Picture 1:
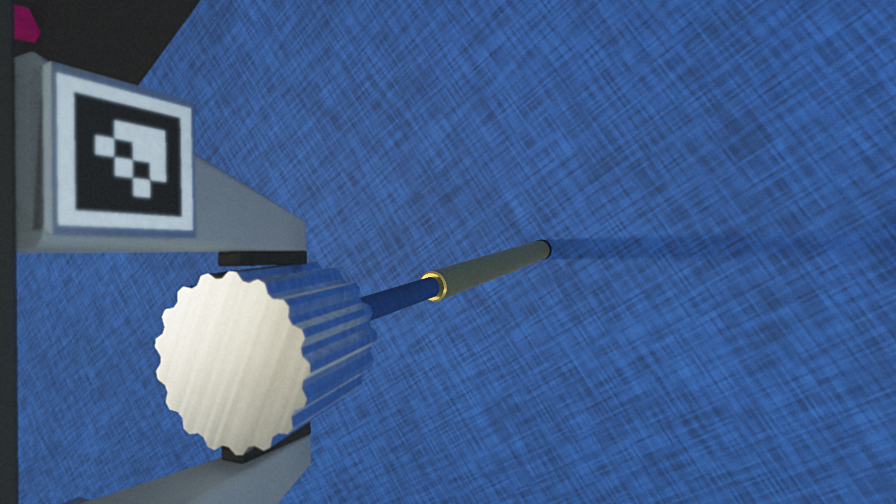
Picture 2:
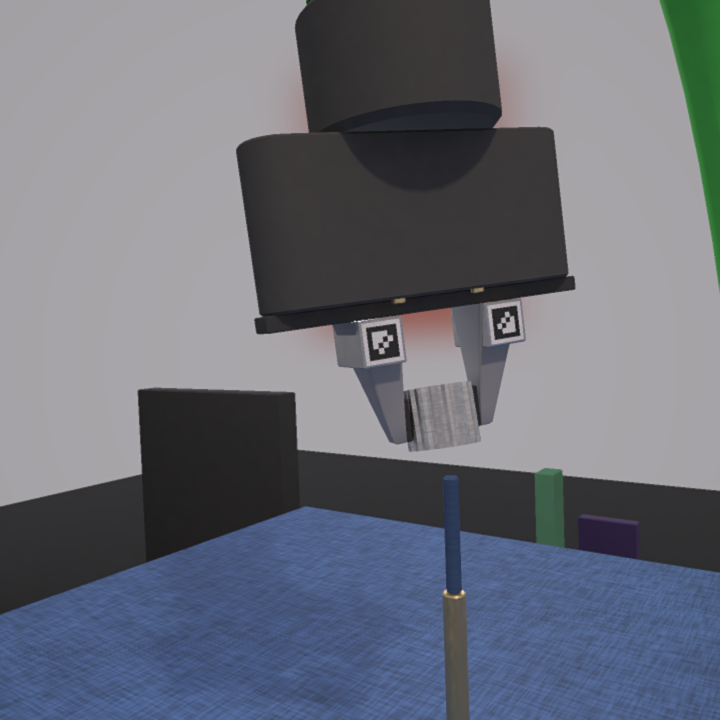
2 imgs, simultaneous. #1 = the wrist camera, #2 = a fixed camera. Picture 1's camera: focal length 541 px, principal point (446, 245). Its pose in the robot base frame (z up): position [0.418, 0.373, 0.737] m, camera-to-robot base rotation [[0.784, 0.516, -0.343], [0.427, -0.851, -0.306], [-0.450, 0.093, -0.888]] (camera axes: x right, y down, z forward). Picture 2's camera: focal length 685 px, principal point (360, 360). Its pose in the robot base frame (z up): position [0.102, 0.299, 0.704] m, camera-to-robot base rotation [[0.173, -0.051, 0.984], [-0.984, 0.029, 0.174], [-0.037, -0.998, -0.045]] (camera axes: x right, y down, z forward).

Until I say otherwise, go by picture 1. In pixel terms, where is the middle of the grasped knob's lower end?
(310, 333)
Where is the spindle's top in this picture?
(332, 320)
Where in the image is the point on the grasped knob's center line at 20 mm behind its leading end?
(243, 358)
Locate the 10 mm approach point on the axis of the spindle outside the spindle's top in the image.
(300, 331)
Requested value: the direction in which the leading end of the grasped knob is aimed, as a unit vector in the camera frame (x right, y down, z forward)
[0.29, -0.04, 0.95]
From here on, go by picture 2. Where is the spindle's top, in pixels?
(450, 476)
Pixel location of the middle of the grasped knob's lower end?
(444, 446)
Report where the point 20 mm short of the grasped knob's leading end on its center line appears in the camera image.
(436, 395)
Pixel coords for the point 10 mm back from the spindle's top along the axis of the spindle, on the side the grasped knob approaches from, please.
(449, 450)
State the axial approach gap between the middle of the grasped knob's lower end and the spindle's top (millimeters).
11.2 mm
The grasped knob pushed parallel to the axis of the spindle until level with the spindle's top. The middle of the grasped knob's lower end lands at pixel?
(445, 474)
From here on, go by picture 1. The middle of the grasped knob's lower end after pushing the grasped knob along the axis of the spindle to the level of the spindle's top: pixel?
(345, 321)
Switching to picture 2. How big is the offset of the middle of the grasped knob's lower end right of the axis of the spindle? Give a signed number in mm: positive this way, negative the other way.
-1.9
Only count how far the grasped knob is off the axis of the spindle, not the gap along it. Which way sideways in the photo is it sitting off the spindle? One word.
left
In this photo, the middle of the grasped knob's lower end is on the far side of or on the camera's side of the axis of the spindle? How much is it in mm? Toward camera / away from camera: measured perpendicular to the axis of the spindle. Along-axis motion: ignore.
far side, 3.2 mm
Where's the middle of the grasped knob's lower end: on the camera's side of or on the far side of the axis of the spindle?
far side
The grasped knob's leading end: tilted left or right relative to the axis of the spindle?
right
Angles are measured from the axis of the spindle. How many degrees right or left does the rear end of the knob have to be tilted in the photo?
7.2° right.
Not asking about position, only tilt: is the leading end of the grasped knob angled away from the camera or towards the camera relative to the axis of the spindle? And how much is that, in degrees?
towards, 7.2°
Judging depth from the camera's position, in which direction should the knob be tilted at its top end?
Toward the camera's position
